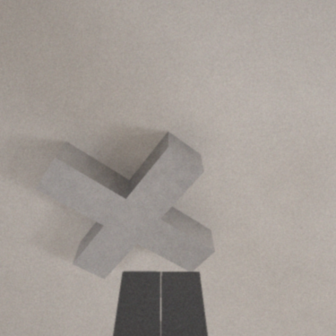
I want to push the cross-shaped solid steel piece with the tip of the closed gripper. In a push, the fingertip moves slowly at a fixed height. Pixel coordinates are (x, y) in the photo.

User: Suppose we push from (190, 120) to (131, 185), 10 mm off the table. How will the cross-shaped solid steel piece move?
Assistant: It slides, and turns counterclockwise by about 15° (seen from above).
